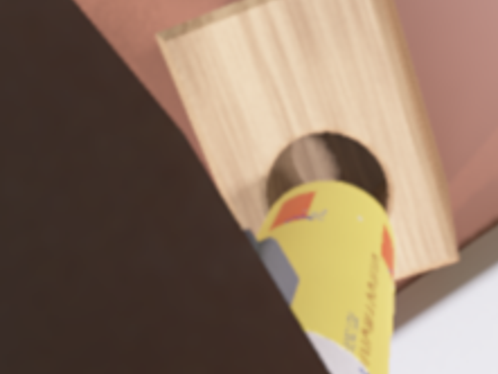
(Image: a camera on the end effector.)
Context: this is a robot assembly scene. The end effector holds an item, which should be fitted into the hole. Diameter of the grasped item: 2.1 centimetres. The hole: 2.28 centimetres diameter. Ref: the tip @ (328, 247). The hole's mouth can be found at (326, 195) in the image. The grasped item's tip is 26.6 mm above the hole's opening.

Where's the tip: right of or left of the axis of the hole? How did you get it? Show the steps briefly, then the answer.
Tip at (328, 247), hole at (326, 195)
Gap along the axis ≈ 26.6 mm
Pushed straight in, it lands at (341, 200)
Its miss has a component of 14.9 px right
Scale that way ≈ 5.48 px/mm
Offset = 14.9 / 5.48 = 2.7 mm
=> Right
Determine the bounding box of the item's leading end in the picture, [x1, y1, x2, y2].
[260, 180, 395, 310]
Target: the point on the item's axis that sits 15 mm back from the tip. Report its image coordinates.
(318, 283)
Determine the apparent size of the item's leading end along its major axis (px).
136
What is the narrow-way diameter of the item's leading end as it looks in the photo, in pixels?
128
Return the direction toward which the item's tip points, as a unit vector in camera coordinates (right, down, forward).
[0.06, -0.47, 0.88]
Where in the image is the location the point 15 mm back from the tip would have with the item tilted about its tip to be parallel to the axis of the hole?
(318, 283)
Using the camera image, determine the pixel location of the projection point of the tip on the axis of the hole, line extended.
(311, 242)
